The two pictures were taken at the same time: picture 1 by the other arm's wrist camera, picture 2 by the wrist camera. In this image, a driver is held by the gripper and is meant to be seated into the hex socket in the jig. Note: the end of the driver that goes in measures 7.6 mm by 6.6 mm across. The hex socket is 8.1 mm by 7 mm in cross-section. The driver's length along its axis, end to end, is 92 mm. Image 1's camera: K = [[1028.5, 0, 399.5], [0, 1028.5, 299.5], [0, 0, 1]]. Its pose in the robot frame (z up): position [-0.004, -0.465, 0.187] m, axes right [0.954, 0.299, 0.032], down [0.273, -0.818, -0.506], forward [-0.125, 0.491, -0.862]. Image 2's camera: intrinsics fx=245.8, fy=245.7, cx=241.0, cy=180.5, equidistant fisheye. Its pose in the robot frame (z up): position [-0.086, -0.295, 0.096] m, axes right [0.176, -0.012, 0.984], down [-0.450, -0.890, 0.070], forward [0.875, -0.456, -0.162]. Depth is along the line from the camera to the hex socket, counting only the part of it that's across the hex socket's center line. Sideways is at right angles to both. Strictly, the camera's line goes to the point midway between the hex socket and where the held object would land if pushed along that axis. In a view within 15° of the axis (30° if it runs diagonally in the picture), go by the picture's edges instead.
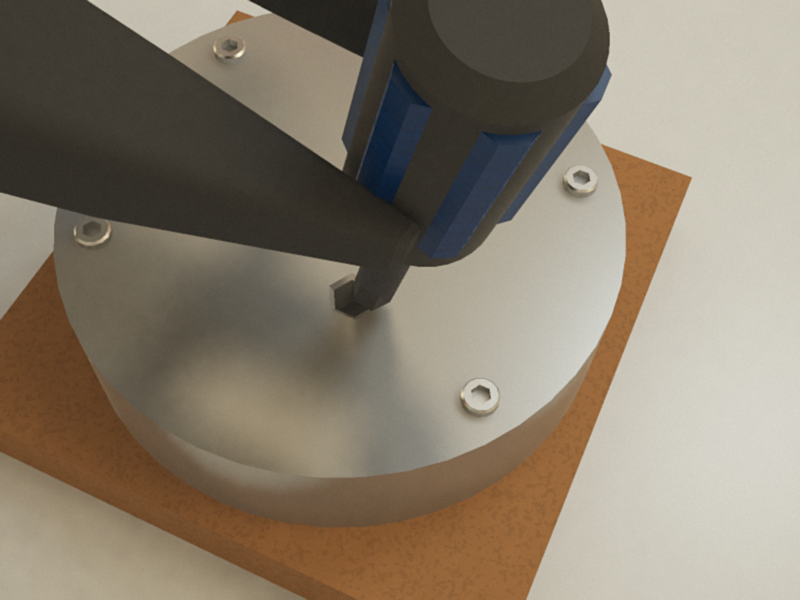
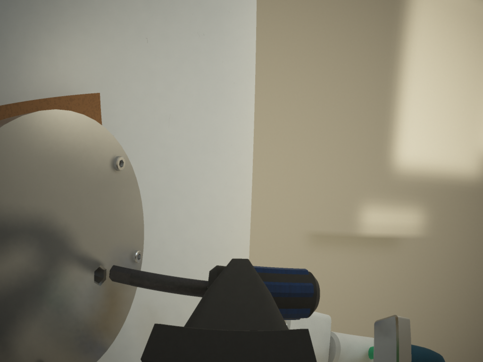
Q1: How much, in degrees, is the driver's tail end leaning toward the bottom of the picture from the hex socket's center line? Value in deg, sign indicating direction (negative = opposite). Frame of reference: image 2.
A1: -4
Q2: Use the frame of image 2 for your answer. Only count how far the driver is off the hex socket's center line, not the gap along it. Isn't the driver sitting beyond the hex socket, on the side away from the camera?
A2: Yes
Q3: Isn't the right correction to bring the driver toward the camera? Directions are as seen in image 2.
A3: Yes
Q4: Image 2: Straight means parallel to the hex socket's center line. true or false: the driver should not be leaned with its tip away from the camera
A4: false
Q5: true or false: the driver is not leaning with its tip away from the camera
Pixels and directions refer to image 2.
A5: true
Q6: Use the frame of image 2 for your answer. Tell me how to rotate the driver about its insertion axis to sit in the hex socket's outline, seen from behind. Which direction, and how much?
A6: Counterclockwise, 5 degrees
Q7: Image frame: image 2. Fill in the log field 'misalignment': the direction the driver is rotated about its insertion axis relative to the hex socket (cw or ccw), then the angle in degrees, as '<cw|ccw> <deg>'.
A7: cw 5
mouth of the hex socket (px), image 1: [353, 295]
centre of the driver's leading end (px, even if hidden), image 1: [371, 291]
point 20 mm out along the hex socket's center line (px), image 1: [352, 235]
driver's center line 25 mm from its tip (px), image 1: [394, 244]
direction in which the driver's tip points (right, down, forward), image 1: [-0.17, 0.29, 0.94]
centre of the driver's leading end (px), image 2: [111, 272]
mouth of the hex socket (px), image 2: [100, 275]
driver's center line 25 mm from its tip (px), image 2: [164, 283]
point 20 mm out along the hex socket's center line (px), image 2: [136, 287]
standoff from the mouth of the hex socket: 4.2 mm
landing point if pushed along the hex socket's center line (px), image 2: [104, 270]
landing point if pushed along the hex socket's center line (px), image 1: [371, 303]
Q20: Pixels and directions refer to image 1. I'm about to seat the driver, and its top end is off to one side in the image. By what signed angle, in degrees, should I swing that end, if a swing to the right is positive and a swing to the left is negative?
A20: -8°
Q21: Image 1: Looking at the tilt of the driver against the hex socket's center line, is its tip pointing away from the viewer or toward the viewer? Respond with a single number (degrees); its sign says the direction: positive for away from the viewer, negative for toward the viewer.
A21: 13
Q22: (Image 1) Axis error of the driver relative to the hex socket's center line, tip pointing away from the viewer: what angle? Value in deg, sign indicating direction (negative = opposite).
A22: 13
